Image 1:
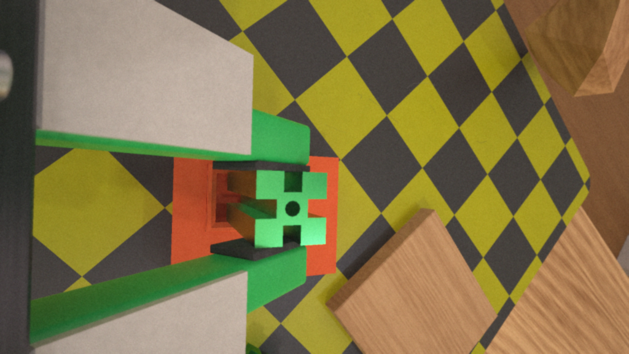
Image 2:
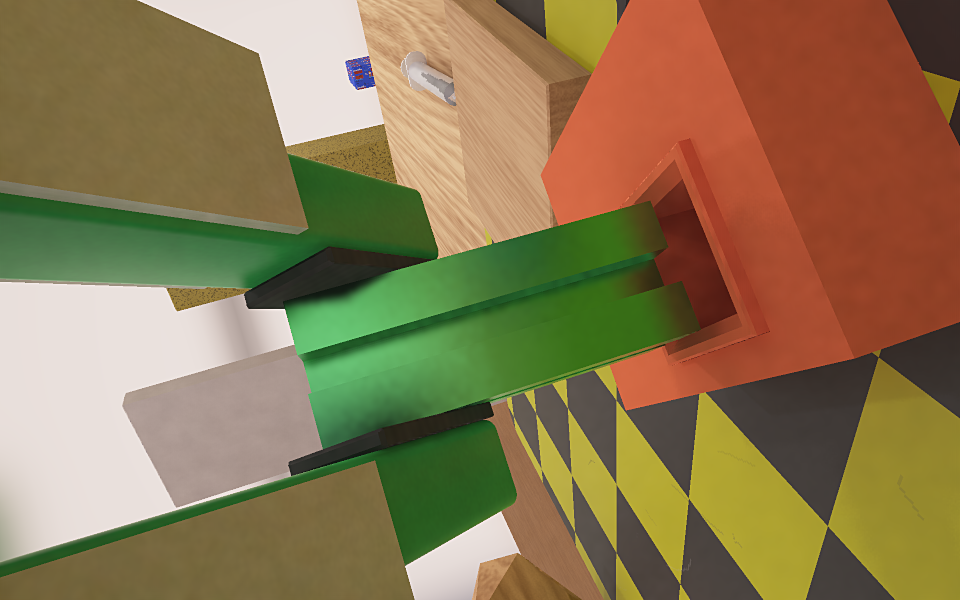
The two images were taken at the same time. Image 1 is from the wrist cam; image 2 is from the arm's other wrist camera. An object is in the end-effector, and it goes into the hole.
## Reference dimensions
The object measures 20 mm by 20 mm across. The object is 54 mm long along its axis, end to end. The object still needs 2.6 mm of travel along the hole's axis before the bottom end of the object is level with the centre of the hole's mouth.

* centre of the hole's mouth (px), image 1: (241, 198)
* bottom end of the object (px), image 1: (251, 196)
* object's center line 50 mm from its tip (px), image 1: (288, 207)
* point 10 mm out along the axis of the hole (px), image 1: (246, 199)
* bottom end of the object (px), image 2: (649, 282)
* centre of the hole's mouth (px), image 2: (671, 266)
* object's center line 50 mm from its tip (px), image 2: (336, 376)
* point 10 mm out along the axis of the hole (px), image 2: (612, 284)
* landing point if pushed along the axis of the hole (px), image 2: (664, 277)
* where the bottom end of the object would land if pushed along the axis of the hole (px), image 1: (249, 196)
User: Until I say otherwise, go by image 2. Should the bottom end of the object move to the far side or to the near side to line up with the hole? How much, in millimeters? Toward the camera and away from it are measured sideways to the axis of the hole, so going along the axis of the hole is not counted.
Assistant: near side, 3 mm
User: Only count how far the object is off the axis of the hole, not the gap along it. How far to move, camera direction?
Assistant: 3 mm toward the camera.
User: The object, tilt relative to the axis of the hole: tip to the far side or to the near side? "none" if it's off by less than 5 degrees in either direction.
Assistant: none
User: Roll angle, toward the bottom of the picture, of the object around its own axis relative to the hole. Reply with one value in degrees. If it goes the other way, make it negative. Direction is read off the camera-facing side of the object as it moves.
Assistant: 0
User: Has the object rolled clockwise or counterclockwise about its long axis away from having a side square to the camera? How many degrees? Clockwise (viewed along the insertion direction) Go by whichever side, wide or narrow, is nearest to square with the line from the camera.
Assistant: counterclockwise, 8 degrees
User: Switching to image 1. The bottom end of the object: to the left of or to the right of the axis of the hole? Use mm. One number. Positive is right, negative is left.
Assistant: 3
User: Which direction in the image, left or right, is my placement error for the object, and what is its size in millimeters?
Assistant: Right, 3 mm
